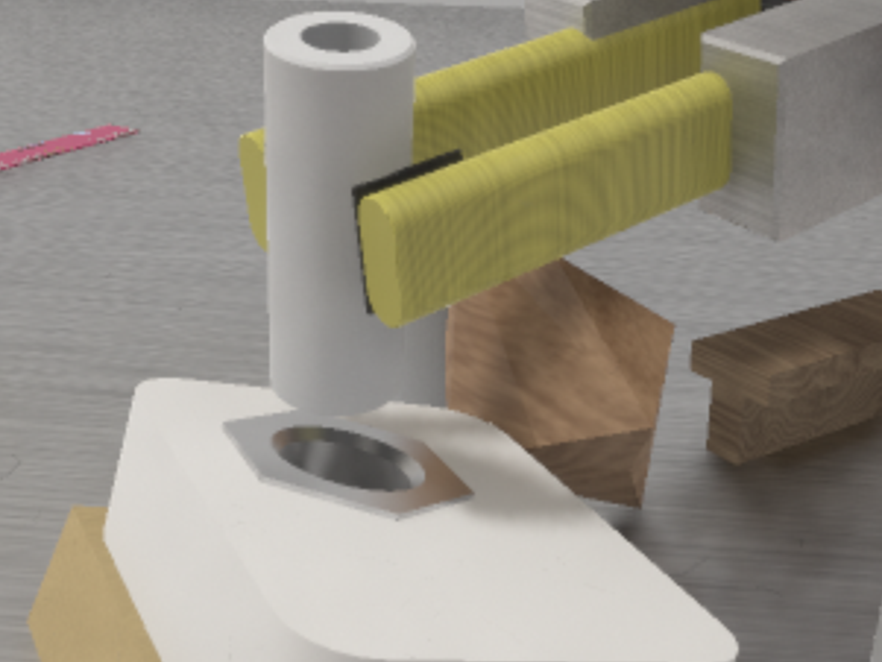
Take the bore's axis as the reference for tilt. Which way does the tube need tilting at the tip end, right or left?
Left
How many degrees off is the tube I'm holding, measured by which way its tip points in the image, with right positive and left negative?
11°
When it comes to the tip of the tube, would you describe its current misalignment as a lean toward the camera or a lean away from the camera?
Away
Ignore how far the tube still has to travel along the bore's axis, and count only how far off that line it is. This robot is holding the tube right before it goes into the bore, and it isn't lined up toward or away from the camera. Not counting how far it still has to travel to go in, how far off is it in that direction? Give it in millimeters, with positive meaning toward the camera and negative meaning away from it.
-6.2 mm
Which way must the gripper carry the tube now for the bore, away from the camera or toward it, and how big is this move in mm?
Toward the camera, 6.2 mm.
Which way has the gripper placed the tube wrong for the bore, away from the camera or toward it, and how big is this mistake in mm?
Away from the camera, 6.2 mm.
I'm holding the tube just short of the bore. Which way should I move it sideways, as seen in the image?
Right.
